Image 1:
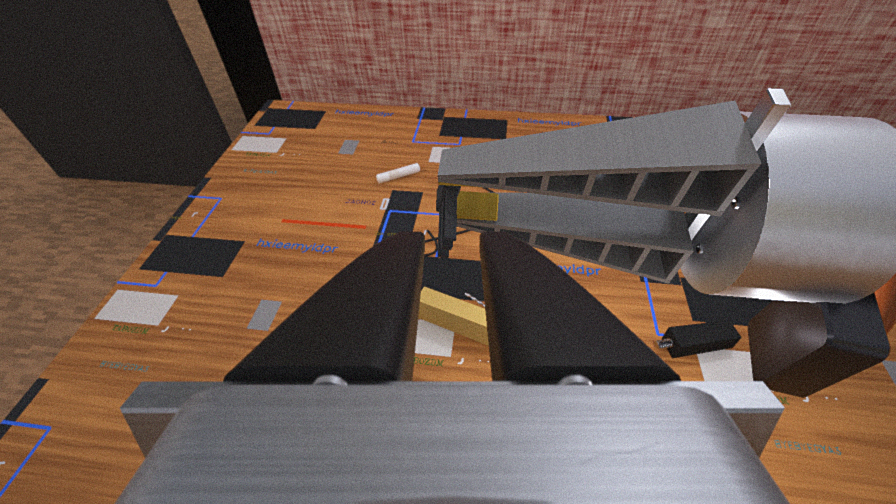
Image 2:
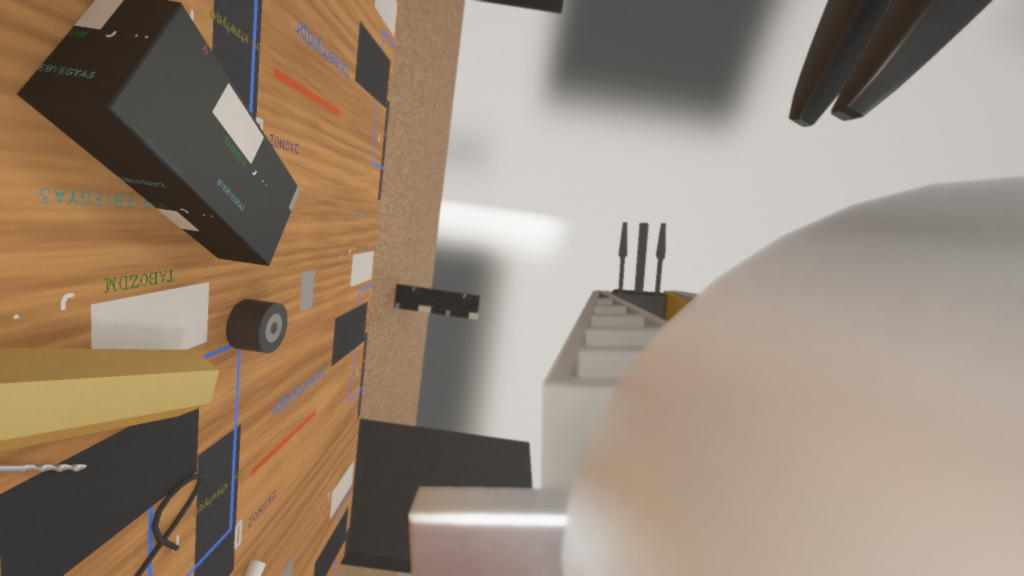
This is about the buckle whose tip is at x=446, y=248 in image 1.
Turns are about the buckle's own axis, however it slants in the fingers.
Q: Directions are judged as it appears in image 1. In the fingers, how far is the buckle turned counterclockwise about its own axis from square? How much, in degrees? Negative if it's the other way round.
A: -15.4
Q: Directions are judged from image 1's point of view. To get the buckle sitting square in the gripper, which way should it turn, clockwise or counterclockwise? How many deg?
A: 15.4° counterclockwise
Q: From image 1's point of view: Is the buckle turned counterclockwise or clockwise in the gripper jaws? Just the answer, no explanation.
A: clockwise
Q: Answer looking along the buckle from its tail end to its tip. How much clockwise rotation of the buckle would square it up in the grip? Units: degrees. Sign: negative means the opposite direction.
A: 15.4
